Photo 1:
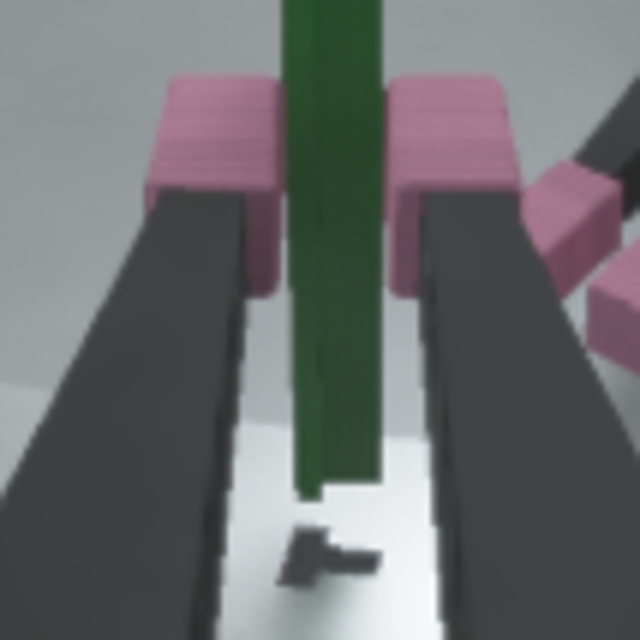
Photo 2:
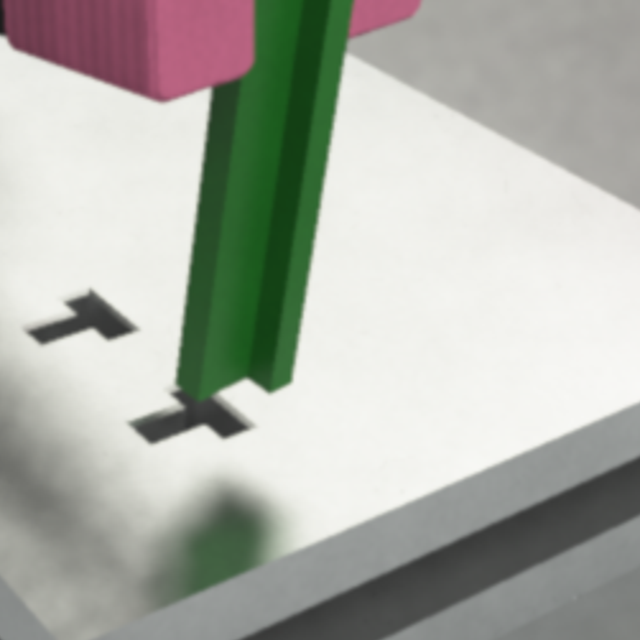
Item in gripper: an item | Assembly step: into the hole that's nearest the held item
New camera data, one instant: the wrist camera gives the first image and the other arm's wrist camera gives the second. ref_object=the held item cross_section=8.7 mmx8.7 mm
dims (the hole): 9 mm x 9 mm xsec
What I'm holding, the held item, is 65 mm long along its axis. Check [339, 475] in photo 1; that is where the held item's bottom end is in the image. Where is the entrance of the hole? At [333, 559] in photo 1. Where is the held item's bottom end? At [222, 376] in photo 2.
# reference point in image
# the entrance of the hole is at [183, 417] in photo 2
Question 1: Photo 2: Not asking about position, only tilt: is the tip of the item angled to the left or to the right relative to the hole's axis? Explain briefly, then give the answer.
Tip at [222, 376]
30 mm back along its center line: [265, 69]
If it were straight, that would be at [234, 62]
The difference has a component of 31.0 px to the right
At about 12.46 px/mm, that's 31.0 / 12.46 = 2.5 mm
Its top leans asin(2.5 / 30) = 5° that way, so its tip points to the left
Answer: left

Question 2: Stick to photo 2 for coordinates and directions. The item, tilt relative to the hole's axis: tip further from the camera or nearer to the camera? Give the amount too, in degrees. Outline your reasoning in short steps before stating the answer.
If it were straight, the item would be seen about 57° from end-on
It's seen about 55° from end-on
Its top leans 57 - 55 = 2° nearer to the camera, so its tip points further from the camera
Answer: further, 2 deg

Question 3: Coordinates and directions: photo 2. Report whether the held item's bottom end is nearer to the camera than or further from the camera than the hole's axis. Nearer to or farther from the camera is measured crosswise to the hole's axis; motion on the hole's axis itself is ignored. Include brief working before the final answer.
Photo 2: tip at [222, 376], hole at [183, 417]
Photo 1: tip at [339, 475], hole at [333, 559]
Let g be the gap along the axis, d the offset away from photo 2's camera, and s the offset to the right in photo 2
s ≈ 3.4 mm
In photo 2 it looks 3.6 mm out along the axis: 0.82 g + 0.57 d - 0.01 s = 3.6
In photo 1 it looks 8.8 mm out along the axis: 0.7 g - 0.51 d + 0.49 s = 8.8
Solving: g = 7.2 mm, d = -4.0 mm
Answer: nearer

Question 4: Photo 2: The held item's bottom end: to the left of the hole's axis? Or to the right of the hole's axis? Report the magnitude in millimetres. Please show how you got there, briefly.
Tip at [222, 376], hole at [183, 417]
Gap along the axis ≈ 7.2 mm
Pushed straight in, it lands at [220, 444]
Its miss has a component of 37.5 px to the right
Scale that way ≈ 11.05 px/mm
Offset = 37.5 / 11.05 = 3.4 mm
Answer: right, 3.4 mm
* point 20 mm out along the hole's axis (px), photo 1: [338, 413]
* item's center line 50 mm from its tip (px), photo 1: [332, 19]
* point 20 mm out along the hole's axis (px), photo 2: [188, 224]
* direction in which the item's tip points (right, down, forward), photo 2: [-0.11, 0.88, 0.47]
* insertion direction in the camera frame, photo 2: [-0.03, 0.90, 0.44]
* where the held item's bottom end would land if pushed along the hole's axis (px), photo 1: [337, 525]
